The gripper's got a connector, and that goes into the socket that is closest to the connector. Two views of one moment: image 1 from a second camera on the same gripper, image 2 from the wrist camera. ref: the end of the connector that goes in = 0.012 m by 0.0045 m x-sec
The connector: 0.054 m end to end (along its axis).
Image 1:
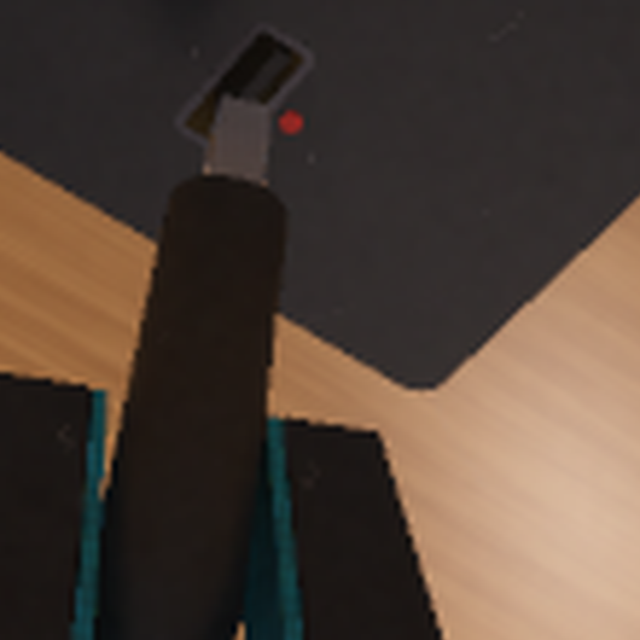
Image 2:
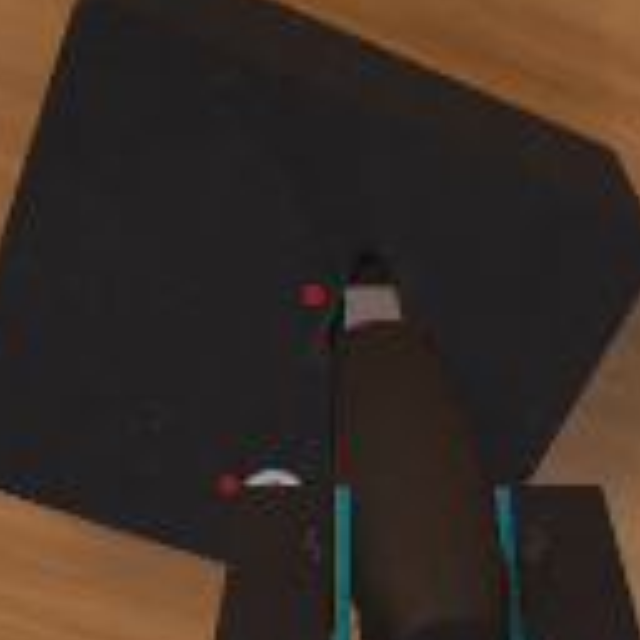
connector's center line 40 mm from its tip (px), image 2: (423, 576)
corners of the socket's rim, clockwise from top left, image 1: (261, 29), (307, 57), (226, 150), (182, 123)
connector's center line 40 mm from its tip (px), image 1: (169, 542)

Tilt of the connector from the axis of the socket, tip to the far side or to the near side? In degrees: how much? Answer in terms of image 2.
far side, 3 degrees
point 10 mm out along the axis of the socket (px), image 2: (367, 360)
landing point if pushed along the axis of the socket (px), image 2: (365, 305)
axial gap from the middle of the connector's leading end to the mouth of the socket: 8.6 mm
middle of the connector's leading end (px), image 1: (234, 154)
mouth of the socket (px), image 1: (243, 91)

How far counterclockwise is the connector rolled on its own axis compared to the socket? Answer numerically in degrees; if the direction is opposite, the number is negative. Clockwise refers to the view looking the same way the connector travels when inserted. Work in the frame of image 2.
24
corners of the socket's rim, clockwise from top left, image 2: (364, 250), (409, 267), (359, 371), (315, 355)
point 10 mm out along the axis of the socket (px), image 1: (238, 158)
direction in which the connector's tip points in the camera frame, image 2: [-0.09, -0.55, 0.83]

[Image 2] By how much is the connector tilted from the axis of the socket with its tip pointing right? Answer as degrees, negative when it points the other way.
-3

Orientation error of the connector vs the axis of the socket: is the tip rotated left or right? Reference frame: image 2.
left
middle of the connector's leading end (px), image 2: (369, 346)

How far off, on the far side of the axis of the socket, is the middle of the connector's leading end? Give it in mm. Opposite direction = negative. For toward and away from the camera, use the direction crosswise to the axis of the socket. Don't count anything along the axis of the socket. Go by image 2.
-0.7
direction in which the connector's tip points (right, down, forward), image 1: [0.13, -0.52, 0.85]
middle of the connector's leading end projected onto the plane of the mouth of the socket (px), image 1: (238, 97)
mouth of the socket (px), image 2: (362, 312)

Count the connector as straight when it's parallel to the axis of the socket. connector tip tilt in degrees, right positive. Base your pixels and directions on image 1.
3

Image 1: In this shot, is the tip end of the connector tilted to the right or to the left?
It's tilted to the right.
